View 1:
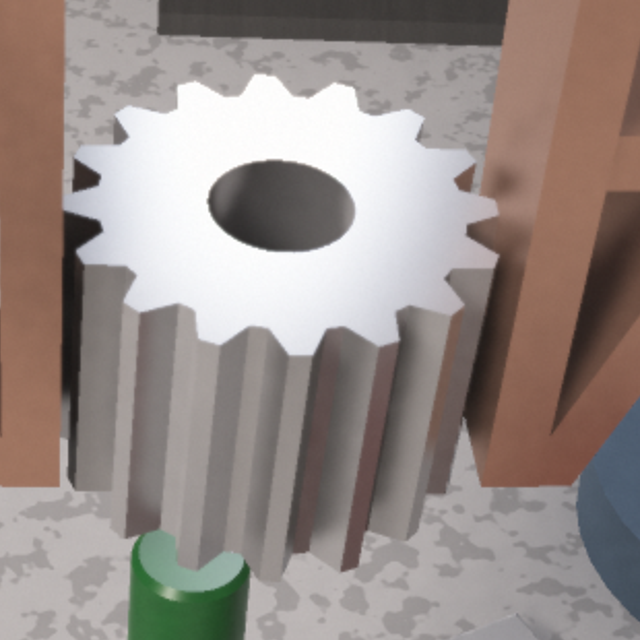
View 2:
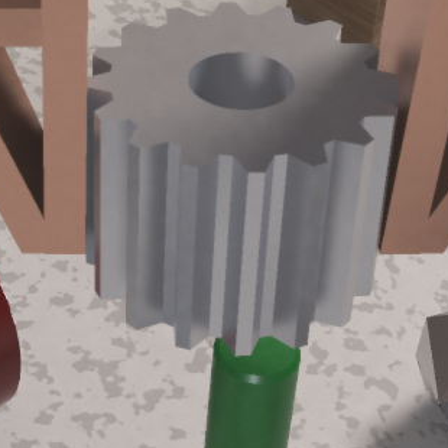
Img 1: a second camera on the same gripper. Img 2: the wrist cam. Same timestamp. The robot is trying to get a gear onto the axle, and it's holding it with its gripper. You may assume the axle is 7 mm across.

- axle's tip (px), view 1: (191, 553)
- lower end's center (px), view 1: (253, 430)
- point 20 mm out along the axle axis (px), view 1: (210, 277)
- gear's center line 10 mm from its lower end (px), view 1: (270, 293)
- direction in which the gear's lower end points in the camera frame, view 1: [-0.01, 0.72, 0.70]
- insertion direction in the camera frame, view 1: [0.00, 0.76, 0.65]
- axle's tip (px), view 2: (257, 347)
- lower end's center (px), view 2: (229, 257)
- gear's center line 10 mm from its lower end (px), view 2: (236, 149)
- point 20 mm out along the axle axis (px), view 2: (280, 152)
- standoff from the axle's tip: 10 mm
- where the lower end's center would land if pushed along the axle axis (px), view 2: (220, 345)
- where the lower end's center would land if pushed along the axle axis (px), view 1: (242, 556)
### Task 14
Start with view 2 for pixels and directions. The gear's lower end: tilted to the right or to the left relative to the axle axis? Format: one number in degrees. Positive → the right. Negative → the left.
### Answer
+1
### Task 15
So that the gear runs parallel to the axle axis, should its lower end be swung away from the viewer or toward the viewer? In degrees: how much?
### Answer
3° away
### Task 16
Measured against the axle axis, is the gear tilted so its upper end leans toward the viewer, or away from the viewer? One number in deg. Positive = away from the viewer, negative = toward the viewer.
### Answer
+3
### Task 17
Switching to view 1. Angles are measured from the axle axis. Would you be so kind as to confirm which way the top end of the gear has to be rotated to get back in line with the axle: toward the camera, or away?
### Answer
Away
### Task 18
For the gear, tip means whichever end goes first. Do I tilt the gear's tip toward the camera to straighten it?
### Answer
Yes.
